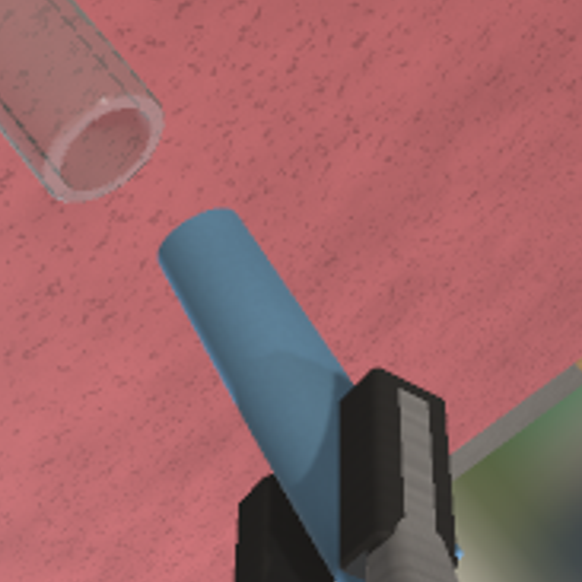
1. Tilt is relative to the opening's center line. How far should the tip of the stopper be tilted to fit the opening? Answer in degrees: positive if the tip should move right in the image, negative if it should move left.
-7°

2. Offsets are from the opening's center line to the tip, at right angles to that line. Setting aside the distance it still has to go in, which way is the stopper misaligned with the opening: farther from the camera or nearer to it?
Nearer

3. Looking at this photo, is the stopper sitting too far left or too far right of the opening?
It's sitting too far right.

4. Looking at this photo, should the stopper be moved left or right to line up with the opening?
It should be moved left.
